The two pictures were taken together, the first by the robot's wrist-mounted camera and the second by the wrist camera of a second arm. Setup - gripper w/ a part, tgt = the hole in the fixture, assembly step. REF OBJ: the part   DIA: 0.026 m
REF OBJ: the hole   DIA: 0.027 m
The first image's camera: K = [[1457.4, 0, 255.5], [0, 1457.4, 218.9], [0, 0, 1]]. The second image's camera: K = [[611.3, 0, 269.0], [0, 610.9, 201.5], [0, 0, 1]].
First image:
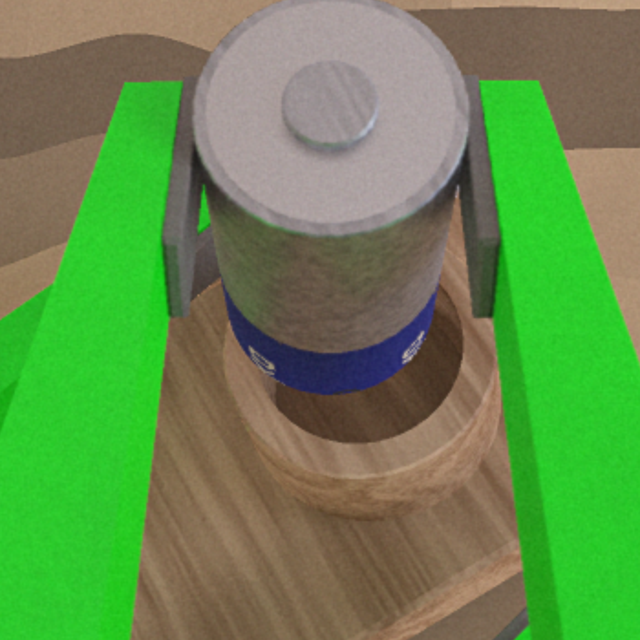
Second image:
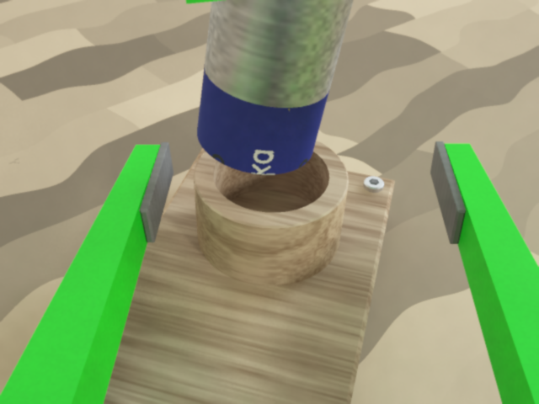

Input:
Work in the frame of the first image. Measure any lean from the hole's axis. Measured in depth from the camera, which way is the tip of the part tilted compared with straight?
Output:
Away from the camera
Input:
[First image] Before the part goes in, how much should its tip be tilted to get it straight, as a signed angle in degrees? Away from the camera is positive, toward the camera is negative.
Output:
-6.0°
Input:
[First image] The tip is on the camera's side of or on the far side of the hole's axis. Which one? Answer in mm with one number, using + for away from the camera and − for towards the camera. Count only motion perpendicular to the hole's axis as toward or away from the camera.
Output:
3
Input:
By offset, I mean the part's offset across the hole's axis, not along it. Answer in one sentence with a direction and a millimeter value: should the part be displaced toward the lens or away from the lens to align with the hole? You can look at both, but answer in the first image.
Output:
It should be displaced 3 mm toward the lens.
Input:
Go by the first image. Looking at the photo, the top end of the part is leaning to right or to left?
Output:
right
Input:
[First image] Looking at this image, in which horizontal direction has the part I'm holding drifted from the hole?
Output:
To the left.
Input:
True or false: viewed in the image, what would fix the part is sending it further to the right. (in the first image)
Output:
True
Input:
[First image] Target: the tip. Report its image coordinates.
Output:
[329, 295]
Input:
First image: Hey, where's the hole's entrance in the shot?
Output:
[358, 344]
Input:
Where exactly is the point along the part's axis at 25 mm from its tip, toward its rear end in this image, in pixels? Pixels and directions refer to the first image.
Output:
[330, 215]
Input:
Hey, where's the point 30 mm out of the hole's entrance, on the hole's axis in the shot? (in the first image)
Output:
[331, 239]
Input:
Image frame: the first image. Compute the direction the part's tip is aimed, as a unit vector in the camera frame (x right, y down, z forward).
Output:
[0.05, 0.40, 0.92]
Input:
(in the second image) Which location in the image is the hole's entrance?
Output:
[271, 173]
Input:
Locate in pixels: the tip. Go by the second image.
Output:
[255, 139]
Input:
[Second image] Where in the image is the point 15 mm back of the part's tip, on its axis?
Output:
[266, 79]
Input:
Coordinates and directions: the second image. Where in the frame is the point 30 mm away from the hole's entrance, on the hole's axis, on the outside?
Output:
[276, 55]
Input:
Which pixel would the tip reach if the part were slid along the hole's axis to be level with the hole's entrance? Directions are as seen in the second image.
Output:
[254, 172]
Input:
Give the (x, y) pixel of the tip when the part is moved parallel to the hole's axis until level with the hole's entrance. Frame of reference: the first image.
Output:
[338, 325]
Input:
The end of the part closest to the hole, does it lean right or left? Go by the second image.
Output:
It leans left.
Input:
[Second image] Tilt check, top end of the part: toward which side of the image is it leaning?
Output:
Right
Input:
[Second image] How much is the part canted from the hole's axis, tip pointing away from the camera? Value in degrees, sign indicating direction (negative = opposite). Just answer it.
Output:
-1.7
